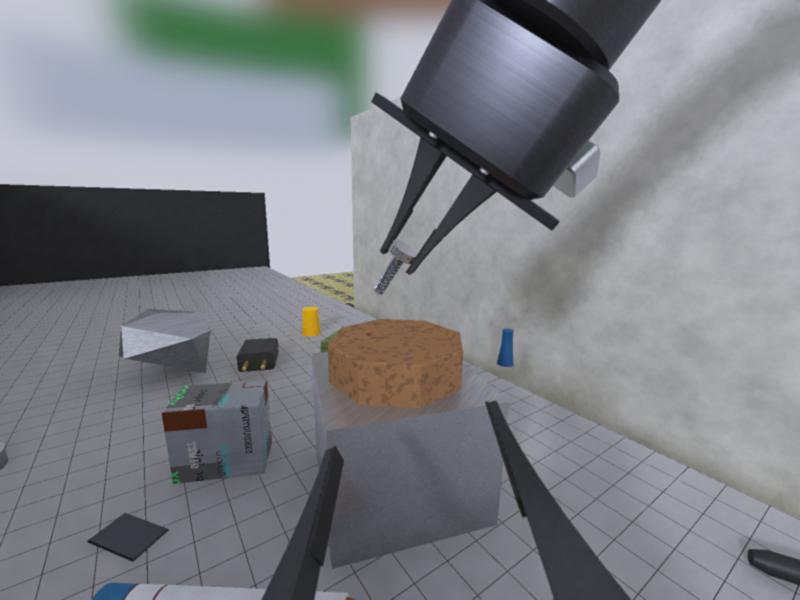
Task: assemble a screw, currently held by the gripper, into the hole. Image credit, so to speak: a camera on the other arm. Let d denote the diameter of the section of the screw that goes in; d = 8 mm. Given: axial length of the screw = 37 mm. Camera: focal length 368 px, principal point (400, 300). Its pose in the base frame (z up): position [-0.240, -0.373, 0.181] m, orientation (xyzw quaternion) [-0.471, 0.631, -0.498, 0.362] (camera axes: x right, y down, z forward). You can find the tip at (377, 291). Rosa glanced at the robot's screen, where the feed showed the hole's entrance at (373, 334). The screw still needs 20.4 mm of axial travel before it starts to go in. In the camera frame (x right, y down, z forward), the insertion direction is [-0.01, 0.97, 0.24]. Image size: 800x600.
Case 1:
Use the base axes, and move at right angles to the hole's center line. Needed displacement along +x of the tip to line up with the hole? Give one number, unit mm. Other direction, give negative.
-29.0

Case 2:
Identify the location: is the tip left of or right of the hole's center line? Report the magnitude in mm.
2.9 mm right

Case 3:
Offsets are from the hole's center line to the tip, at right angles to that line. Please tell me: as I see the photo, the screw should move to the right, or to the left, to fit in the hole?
To the left

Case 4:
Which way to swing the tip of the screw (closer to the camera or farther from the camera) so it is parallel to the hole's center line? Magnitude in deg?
19 degrees closer

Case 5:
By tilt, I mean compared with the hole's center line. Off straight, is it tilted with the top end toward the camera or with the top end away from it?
Top toward

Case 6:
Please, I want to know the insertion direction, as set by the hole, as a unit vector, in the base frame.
[0.00, 0.00, -1.00]

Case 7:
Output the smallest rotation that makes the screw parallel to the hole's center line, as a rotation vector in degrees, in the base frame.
[-25, 23, 0]

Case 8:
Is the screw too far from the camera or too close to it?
Too far from the camera, by 30.5 mm.

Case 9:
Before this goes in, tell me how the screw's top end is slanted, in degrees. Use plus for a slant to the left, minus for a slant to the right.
-29°

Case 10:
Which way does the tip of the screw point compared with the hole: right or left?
Left
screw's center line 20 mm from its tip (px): (392, 269)
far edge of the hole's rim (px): (373, 331)
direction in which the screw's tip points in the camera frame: [-0.51, 0.74, 0.44]
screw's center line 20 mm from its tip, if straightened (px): (377, 262)
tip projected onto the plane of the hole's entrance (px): (377, 319)
